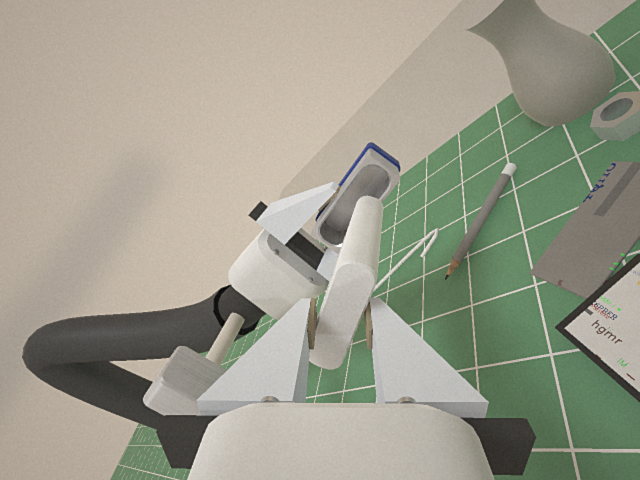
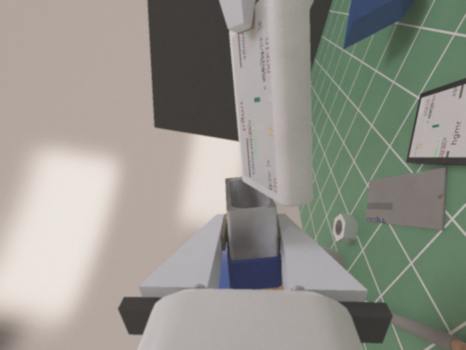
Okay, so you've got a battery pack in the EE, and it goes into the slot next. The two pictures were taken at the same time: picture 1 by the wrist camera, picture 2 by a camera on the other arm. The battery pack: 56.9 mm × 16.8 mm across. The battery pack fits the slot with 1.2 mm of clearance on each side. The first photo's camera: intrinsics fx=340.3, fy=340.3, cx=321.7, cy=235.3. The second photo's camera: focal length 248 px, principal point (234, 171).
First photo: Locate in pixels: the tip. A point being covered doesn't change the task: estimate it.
(358, 237)
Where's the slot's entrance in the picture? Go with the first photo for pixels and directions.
(352, 208)
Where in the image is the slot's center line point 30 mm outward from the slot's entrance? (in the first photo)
(348, 225)
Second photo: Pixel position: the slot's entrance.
(245, 189)
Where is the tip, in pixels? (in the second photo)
(272, 189)
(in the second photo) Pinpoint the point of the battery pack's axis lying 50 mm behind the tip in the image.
(266, 94)
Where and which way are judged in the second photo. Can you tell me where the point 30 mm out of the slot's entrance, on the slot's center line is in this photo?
(242, 139)
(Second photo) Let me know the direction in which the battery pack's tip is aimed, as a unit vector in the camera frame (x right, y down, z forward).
[0.09, 0.97, 0.24]
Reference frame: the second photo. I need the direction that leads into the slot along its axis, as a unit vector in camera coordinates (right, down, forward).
[0.07, 0.97, 0.22]
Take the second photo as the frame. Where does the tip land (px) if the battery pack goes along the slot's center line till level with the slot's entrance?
(272, 194)
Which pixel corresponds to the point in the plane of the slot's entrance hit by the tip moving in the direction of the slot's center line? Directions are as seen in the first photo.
(358, 235)
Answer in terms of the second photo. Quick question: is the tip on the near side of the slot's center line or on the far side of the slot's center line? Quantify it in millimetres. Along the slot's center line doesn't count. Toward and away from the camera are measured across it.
near side, 10.8 mm
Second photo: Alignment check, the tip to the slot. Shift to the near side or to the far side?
far side
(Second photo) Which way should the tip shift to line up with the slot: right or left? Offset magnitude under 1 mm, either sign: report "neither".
left
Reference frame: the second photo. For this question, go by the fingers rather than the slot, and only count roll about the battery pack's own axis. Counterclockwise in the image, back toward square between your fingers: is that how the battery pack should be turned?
Yes
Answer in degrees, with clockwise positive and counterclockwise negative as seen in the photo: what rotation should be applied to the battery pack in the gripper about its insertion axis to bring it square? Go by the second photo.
-19°
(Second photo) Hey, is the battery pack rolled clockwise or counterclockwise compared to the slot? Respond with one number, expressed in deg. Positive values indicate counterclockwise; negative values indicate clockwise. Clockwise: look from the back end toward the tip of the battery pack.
18
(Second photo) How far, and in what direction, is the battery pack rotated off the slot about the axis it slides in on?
18 degrees counterclockwise
